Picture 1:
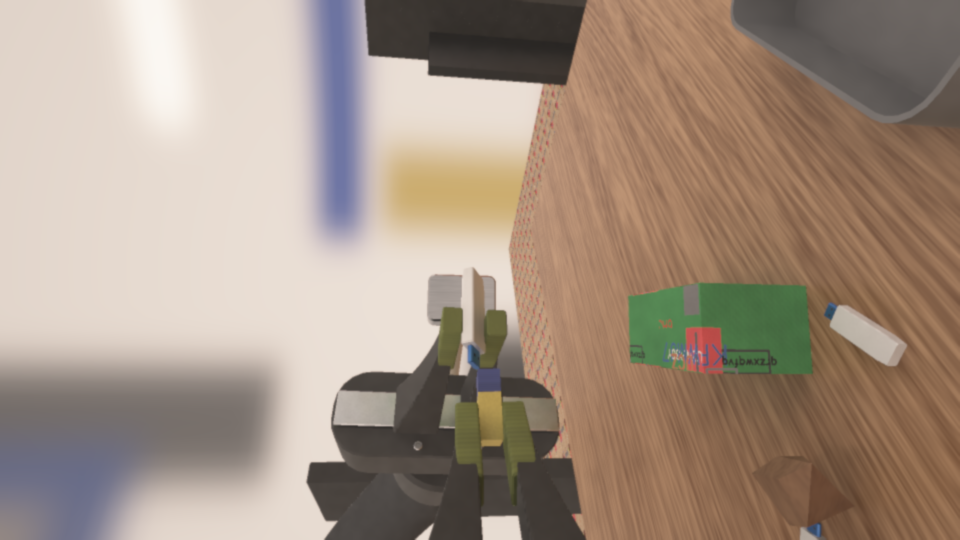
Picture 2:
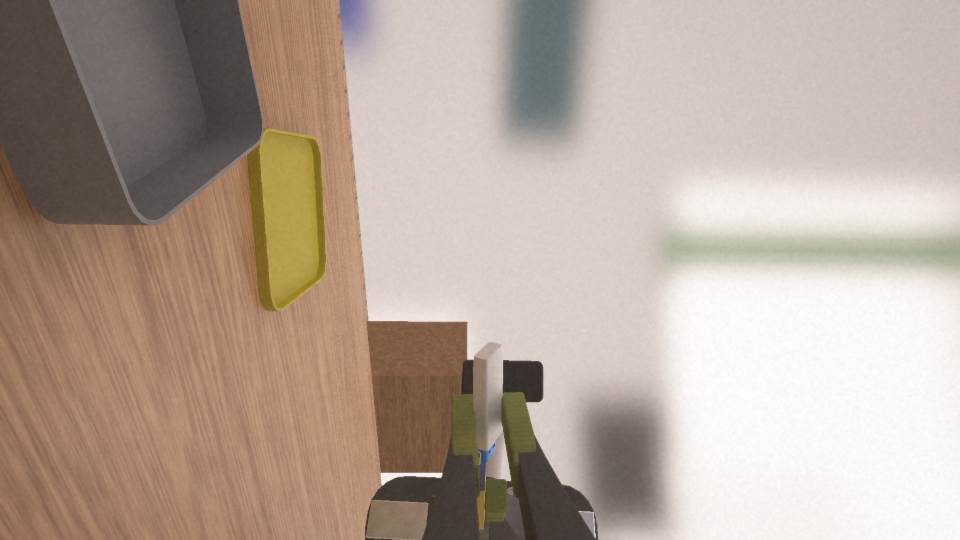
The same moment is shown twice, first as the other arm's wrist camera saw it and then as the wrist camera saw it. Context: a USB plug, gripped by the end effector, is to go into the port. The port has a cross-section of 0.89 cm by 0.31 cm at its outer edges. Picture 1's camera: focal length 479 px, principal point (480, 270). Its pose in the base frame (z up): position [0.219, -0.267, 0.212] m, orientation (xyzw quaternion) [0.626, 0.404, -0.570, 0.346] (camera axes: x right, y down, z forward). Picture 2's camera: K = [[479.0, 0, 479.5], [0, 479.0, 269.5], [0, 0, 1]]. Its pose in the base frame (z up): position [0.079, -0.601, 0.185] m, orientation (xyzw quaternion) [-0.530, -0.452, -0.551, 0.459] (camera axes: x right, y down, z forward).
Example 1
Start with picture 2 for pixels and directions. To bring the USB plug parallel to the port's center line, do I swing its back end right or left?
right
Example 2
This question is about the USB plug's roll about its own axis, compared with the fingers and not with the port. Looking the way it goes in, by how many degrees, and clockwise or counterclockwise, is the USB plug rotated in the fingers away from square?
It's rotated 30° clockwise away from square.
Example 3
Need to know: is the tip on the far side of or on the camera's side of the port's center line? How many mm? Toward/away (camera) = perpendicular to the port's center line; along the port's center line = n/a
5.1 mm to the camera's side
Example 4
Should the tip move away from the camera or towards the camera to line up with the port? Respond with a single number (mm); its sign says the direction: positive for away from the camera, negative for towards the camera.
5.1
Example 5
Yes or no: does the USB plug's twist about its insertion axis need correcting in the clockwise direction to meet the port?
No
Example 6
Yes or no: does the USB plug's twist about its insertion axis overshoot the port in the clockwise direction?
Yes
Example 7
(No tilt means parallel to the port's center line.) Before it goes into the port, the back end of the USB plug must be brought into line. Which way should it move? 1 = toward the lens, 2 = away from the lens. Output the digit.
2
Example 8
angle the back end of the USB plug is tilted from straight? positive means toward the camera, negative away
+6°
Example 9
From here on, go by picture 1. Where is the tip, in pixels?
(473, 365)
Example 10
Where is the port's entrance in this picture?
(487, 374)
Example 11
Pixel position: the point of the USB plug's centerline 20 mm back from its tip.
(473, 319)
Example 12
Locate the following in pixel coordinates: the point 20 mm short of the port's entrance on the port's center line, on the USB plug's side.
(485, 323)
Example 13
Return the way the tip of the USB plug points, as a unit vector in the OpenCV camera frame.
[0.01, 0.83, -0.56]
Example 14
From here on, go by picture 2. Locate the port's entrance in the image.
(475, 458)
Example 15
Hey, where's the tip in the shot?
(488, 455)
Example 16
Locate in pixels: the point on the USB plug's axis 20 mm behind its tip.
(488, 406)
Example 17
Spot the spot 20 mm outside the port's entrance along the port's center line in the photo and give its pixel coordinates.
(476, 408)
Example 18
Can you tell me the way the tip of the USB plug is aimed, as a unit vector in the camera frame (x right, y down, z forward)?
[0.01, 0.95, 0.31]
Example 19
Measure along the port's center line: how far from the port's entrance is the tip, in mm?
4.9 mm
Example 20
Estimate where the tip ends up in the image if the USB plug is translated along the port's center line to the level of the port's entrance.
(488, 467)
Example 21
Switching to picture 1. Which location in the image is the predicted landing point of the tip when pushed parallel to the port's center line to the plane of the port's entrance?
(474, 378)
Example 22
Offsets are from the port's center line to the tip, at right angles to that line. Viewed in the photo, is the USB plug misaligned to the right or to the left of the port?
Left
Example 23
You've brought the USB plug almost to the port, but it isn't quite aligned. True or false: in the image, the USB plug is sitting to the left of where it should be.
True
